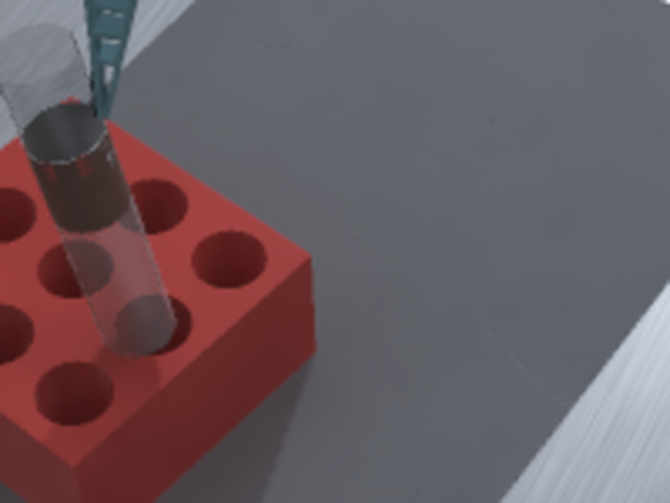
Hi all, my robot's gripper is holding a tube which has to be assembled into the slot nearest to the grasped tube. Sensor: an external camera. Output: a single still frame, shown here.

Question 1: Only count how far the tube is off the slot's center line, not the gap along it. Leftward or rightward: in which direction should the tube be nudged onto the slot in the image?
Rightward
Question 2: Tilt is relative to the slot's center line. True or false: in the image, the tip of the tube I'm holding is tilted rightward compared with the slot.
True
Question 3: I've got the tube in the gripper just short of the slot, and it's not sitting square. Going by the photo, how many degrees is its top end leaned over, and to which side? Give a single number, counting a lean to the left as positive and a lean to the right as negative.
7°
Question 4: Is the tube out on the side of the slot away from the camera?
No
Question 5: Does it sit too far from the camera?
No.
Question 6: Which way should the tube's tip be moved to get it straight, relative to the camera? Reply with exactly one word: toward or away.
away
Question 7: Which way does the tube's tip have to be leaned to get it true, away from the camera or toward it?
Away
